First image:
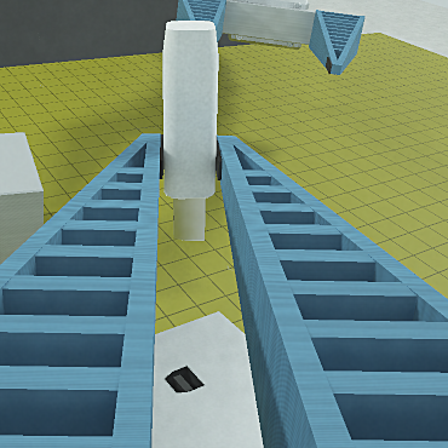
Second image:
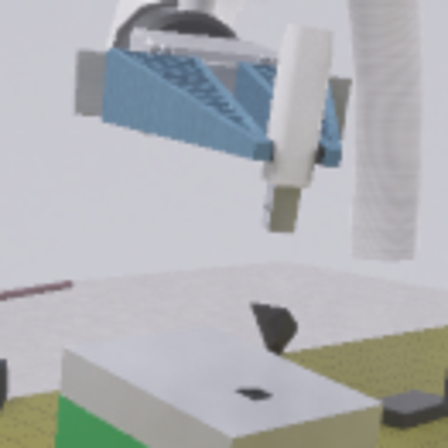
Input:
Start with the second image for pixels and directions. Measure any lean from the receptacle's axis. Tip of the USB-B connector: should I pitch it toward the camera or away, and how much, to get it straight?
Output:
Away, 2°
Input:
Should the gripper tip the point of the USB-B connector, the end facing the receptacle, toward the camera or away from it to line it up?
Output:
Away from it
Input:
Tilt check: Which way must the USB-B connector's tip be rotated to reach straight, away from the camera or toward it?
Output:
The tip must be rotated 2° away from the camera.
